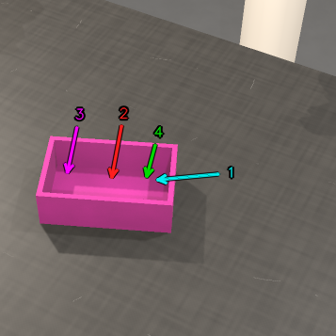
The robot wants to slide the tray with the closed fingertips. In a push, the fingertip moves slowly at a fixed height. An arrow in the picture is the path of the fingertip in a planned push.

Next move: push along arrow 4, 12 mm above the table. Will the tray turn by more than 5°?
Yes.
